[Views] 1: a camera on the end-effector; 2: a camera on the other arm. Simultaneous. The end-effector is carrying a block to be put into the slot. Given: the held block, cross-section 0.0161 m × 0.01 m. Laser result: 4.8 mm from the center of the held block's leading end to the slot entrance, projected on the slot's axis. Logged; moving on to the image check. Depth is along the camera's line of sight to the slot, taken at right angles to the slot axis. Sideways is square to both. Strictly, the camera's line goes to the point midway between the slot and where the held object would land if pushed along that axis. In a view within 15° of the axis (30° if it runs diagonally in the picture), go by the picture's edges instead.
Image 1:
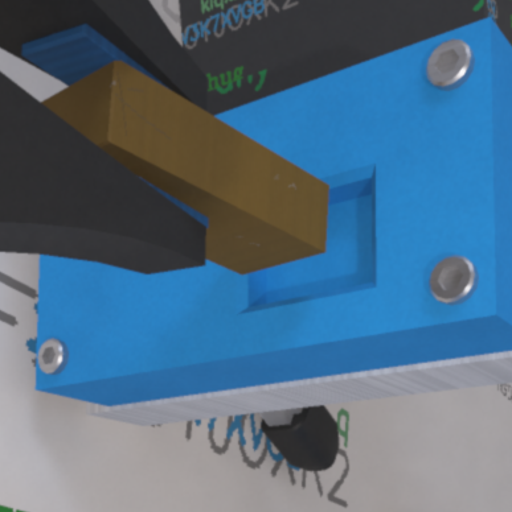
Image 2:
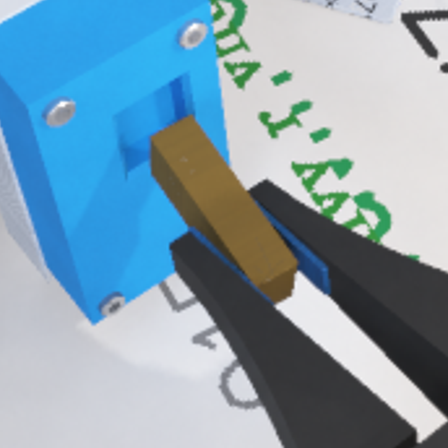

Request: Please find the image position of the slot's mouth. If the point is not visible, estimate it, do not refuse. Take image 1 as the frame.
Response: (302, 242)

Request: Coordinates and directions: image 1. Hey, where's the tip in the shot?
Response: (285, 232)

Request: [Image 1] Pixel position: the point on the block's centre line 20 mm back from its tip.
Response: (188, 182)

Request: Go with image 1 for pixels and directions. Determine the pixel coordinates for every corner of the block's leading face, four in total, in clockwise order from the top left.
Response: (247, 213), (330, 185), (327, 253), (243, 275)

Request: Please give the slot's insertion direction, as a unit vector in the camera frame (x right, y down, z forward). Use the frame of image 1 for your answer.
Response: [0.59, 0.09, 0.80]

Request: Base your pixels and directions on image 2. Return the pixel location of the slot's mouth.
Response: (157, 128)

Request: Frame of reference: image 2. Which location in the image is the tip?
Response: (170, 143)

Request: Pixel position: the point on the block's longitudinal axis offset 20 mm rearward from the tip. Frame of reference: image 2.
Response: (222, 217)

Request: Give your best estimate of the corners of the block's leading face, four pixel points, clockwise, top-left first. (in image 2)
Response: (148, 135), (191, 113), (190, 150), (149, 172)

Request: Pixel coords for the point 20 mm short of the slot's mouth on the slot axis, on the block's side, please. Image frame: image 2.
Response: (212, 192)

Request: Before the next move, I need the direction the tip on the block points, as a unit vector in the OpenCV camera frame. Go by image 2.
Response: [-0.58, -0.77, 0.29]

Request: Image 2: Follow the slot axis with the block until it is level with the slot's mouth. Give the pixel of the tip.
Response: (157, 128)

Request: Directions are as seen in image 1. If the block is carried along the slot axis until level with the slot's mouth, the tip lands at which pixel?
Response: (302, 242)

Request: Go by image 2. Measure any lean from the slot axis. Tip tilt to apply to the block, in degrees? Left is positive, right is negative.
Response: +5°

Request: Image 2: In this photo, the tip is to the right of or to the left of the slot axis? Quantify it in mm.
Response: 0.0 mm

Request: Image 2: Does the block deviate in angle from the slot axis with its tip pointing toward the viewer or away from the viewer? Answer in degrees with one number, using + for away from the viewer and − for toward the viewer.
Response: -6

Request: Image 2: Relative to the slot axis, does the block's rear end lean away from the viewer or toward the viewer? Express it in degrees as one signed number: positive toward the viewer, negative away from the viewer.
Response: -6
